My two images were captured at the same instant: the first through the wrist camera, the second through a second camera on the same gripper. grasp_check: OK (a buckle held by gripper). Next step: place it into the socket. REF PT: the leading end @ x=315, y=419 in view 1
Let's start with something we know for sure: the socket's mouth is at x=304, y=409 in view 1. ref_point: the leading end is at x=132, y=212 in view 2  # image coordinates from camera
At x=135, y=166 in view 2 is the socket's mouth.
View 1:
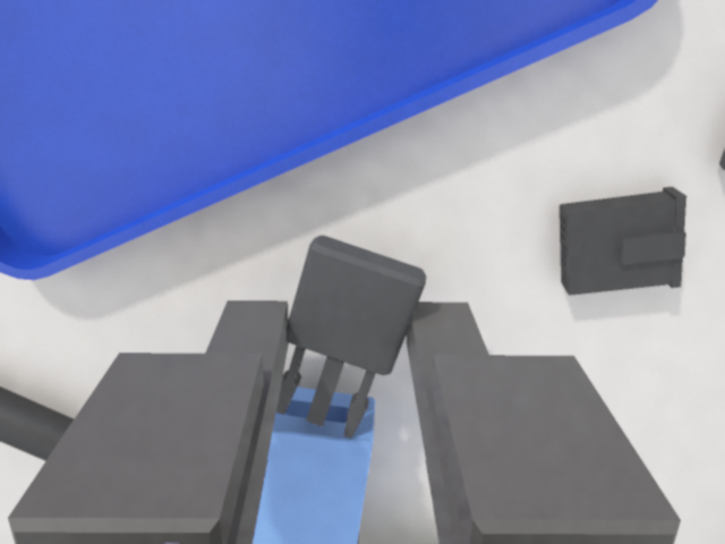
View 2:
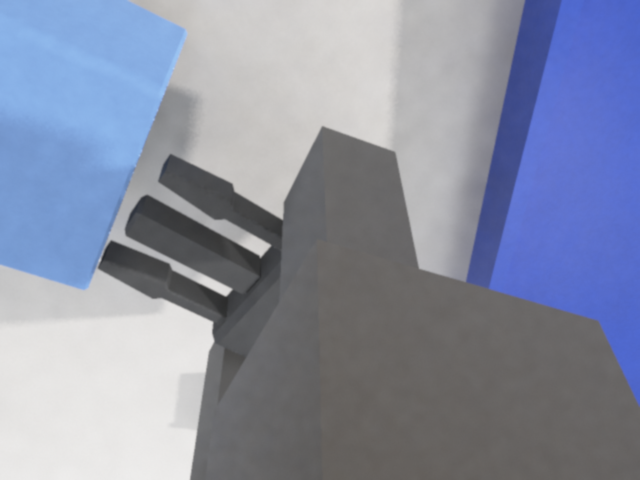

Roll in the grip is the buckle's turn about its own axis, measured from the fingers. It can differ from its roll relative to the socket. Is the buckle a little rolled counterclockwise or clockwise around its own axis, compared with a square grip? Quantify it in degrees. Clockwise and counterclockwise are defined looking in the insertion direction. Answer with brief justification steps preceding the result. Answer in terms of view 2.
Across its leading end, its midline runs from x=100, y=258 to x=168, y=161
Square in the fingers, that would run from x=104, y=251 to x=166, y=168
So it's rolled about 10° clockwise
=> 10 degrees clockwise

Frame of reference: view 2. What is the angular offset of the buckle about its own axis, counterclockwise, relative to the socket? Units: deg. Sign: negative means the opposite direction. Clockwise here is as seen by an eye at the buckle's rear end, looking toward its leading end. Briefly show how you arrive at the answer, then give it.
Across its leading end, its midline runs from x=100, y=258 to x=168, y=161
Matched to the socket, that would run from x=102, y=254 to x=167, y=165
So it's rolled about 6° clockwise
=> -6

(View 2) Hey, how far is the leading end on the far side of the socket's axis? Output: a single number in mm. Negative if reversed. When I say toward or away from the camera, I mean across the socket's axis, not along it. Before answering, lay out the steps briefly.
View 2: leading end at x=132, y=212, socket at x=135, y=166
View 1: leading end at x=315, y=419, socket at x=304, y=409
Let g be the gap along the axis, d the offset away from view 2's camera, and s the offset downward in view 2
s ≈ 5.6 mm
In view 2 it looks 1.7 mm out along the axis: 1.0 g = 1.7
In view 1 it looks 2.7 mm across the axis (right is positive): 0.69 d + 0.73 s = 2.7
Solving: g = 1.7 mm, d = -2.0 mm
=> -2.0

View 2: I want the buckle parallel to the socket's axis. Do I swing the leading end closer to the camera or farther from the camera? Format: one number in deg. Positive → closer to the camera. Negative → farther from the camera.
-6

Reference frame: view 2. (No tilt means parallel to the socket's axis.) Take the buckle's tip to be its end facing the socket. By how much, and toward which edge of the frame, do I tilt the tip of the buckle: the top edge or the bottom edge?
8° toward the bottom edge
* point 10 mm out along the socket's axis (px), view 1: x=308, y=373
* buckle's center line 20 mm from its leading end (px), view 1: x=340, y=346
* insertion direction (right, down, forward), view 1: [-0.11, 0.91, 0.40]
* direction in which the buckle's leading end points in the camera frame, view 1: [-0.28, 0.87, 0.41]
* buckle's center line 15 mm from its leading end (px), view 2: x=234, y=265
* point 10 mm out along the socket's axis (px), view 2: x=209, y=195
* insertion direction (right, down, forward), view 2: [-0.88, -0.34, -0.33]
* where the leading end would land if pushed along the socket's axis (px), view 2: x=119, y=207
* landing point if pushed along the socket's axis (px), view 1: x=315, y=425

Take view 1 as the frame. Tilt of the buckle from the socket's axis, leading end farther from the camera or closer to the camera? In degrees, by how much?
1 degree farther

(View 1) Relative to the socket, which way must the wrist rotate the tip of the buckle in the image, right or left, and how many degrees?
Right, 10 degrees

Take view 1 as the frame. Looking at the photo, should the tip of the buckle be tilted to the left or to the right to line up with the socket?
To the right.
